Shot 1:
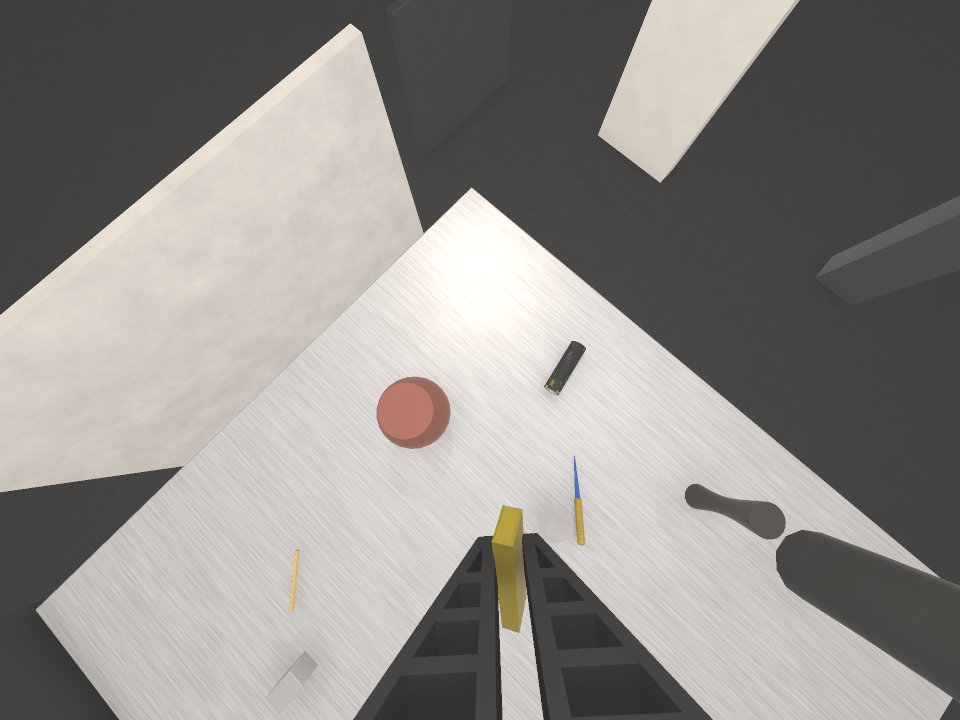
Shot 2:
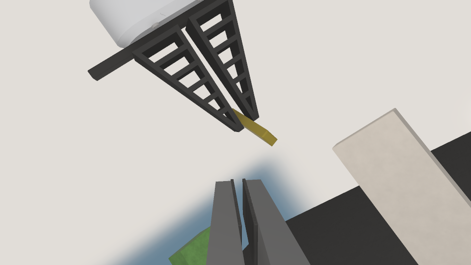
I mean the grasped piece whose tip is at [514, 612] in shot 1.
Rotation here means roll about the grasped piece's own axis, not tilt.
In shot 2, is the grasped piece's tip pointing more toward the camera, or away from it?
Toward

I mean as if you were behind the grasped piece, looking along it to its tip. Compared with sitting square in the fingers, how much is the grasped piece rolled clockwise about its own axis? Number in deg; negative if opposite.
18.4

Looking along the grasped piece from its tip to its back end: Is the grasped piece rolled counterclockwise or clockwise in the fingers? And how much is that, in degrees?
Counterclockwise, 18.4°

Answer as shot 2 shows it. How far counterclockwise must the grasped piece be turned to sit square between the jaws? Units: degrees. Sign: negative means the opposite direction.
-18.4

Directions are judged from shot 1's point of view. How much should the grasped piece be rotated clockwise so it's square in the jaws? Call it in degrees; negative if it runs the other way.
-18.4
